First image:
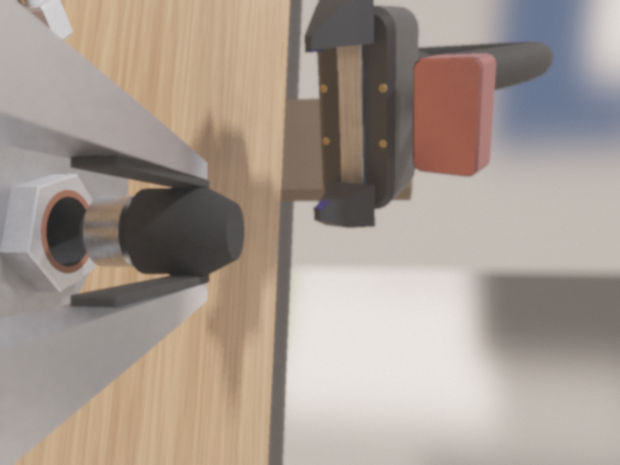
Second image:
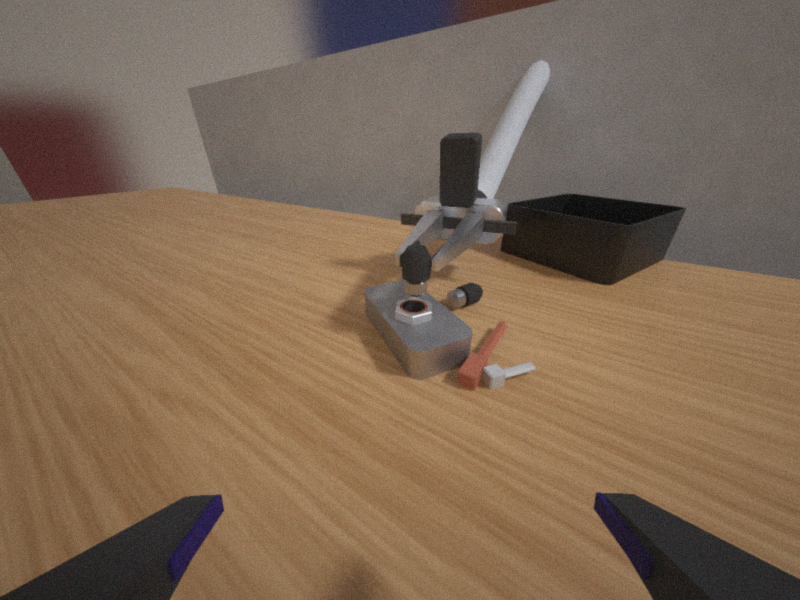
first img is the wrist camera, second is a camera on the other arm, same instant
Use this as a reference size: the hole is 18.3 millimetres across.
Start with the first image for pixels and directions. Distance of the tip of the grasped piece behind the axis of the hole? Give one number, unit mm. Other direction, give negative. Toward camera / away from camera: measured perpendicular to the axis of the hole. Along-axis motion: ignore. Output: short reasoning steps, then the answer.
The first image: tip at [95, 231], hole at [69, 231]
The second image: tip at [415, 293], hole at [413, 306]
Let g be the gap along the axis, d the offset away from the first image's camera, and s the offset downward in the first image
s ≈ -0.1 mm
In the first image it looks 5.6 mm out along the axis: 0.82 g + 0.58 d = 5.6
In the second image it looks 10.2 mm out along the axis: 0.87 g - 0.47 d + 0.17 s = 10.2
Solving: g = 9.6 mm, d = -3.9 mm
Answer: -3.9
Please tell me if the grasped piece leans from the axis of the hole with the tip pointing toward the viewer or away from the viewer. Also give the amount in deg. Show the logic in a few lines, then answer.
Tip at [95, 231]
30 mm back along its center line: [210, 231]
If it were straight, that would be at [210, 231]
The difference has a component of 0.0 px away from the viewer
At about 1.52 px/mm, that's 0.0 / 1.52 = 0.0 mm
Its rear end leans asin(0.0 / 30) = 0° that way
Answer: 0°
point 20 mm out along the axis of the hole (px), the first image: [141, 231]
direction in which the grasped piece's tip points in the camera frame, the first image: [-0.99, 0.00, 0.17]
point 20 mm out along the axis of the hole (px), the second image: [414, 282]
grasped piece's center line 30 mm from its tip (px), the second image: [416, 255]
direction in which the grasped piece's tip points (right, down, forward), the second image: [0.01, 0.88, 0.48]
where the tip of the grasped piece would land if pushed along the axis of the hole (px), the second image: [415, 304]
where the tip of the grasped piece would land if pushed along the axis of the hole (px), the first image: [59, 231]
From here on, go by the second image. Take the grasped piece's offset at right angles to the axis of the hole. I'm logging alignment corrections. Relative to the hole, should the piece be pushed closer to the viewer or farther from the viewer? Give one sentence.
It should be pushed closer to the viewer.
